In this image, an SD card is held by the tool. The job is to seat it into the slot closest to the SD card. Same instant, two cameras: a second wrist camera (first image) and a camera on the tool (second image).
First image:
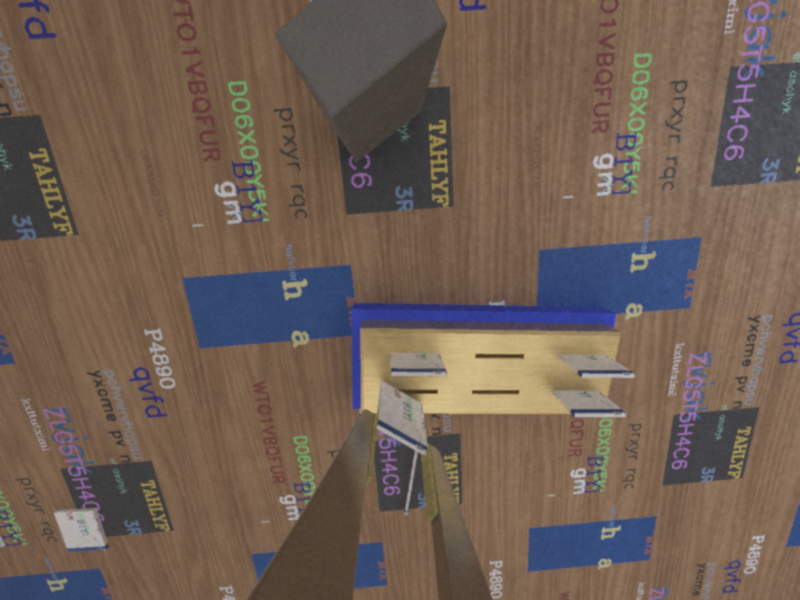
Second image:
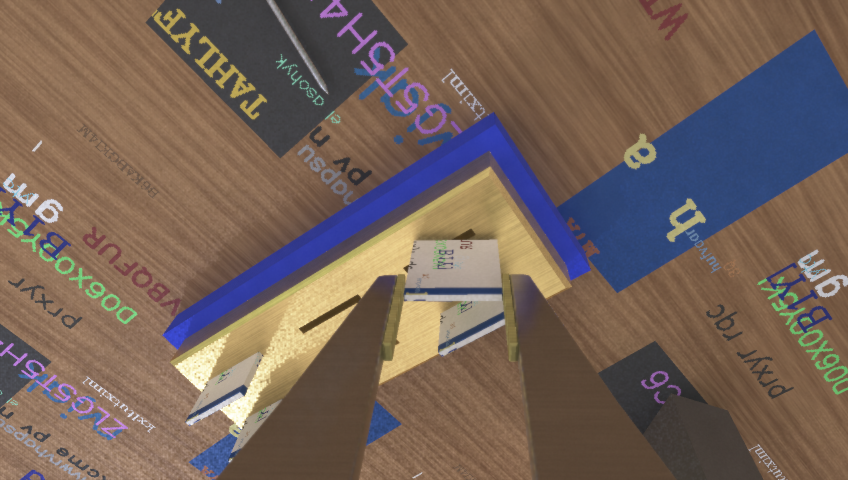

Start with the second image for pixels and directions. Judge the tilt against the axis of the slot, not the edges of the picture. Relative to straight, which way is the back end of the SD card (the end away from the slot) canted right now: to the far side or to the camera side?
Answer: Camera side
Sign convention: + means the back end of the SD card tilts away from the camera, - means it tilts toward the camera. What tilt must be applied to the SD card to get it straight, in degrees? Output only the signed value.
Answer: +3
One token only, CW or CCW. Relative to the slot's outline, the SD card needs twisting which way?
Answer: CCW
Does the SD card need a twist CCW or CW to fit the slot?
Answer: It needs a 32° twist CCW.
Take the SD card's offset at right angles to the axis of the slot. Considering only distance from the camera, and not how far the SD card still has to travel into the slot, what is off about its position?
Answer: It is too close to the camera
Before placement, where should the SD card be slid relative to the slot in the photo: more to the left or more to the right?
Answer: It should be slid more to the left.
